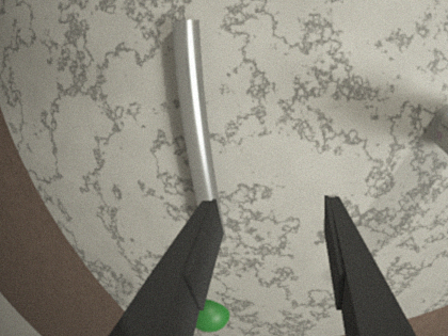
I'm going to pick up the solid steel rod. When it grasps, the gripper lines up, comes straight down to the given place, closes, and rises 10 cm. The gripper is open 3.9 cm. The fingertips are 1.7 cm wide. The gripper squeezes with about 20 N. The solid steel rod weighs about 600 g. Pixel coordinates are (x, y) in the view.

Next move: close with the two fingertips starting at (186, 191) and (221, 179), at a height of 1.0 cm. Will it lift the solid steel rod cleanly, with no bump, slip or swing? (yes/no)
no
